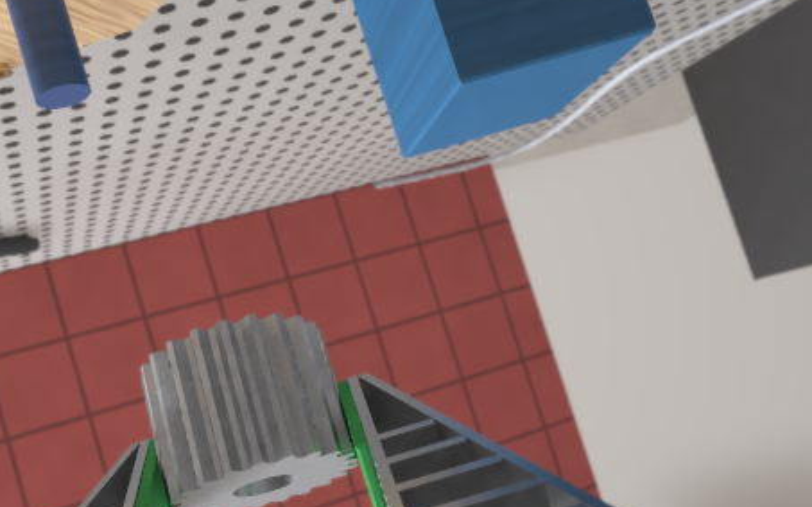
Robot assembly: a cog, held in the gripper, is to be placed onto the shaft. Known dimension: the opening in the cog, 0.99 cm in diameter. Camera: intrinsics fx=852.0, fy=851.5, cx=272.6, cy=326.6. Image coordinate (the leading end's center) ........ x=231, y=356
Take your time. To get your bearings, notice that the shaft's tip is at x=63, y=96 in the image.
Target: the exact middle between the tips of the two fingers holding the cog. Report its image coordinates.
x=258, y=438
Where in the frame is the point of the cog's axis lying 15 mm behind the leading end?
x=254, y=445
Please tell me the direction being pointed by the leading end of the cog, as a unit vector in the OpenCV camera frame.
[-0.25, -0.89, 0.38]
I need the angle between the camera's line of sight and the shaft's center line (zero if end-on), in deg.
68°
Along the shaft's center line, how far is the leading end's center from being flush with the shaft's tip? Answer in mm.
49 mm
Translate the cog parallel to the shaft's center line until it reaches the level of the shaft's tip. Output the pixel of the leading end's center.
x=145, y=69
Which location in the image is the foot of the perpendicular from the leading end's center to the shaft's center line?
x=147, y=382
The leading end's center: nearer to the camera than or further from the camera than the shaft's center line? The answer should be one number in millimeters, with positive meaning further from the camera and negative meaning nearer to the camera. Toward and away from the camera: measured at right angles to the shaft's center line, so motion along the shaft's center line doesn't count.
-2
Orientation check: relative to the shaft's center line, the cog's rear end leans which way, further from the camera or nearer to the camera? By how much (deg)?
Nearer, 18°
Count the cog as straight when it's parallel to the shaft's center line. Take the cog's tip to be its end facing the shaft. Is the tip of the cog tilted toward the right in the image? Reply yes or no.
yes
